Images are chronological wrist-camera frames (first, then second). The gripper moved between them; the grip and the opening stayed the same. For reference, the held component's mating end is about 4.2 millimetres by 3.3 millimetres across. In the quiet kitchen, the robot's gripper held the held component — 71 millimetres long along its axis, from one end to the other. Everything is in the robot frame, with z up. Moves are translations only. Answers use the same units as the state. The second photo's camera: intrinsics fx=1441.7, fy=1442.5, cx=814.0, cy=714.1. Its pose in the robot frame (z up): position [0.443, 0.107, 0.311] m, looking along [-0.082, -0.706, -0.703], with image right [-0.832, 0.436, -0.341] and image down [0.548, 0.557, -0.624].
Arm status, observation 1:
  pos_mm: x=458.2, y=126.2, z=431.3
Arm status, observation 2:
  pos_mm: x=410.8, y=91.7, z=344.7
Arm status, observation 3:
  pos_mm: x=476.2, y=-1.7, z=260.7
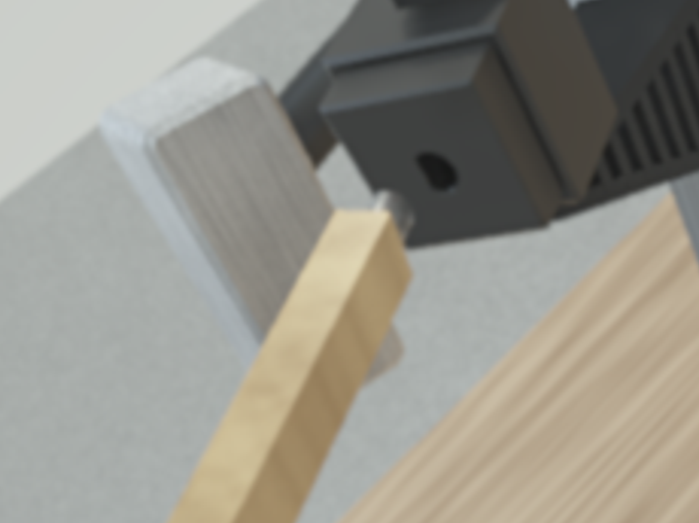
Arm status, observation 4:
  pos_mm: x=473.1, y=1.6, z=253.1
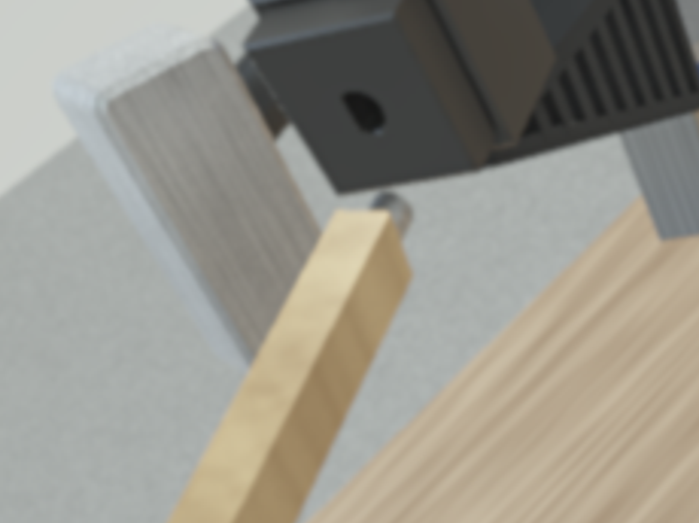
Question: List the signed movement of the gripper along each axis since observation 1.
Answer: x=14.9, y=-124.6, z=-178.2
